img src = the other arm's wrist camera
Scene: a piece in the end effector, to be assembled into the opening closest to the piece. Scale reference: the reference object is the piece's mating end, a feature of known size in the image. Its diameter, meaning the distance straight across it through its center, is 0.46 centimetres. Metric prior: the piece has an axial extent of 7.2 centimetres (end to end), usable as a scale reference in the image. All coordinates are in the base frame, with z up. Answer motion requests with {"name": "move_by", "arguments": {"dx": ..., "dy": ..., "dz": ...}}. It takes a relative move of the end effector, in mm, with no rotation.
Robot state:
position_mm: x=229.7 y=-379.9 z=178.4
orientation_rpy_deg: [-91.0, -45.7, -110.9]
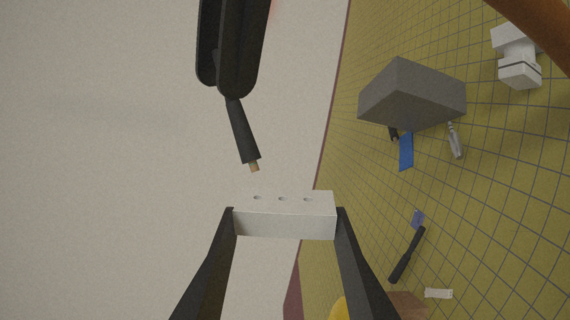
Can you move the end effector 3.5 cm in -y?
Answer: {"name": "move_by", "arguments": {"dx": 0.0, "dy": -35.0, "dz": 0.0}}
